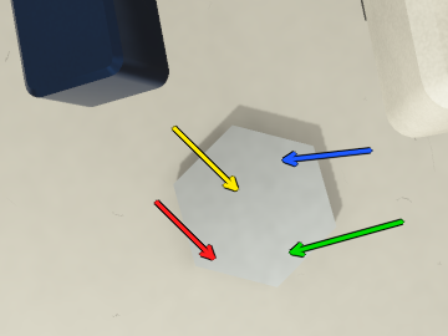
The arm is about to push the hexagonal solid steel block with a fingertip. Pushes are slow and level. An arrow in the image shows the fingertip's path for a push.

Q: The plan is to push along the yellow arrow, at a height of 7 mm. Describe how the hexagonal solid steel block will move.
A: It slides along with almost no turn.
